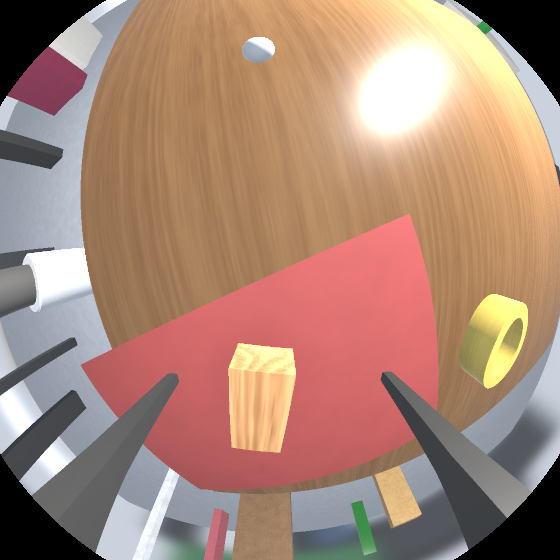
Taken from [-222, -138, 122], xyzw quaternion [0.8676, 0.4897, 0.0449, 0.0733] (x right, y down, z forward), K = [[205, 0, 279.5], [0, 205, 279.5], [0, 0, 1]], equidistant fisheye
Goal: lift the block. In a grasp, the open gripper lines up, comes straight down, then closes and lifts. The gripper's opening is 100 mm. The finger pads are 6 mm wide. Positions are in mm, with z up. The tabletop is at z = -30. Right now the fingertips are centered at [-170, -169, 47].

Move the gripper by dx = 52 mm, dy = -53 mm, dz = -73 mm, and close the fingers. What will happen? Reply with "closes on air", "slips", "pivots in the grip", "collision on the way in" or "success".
success
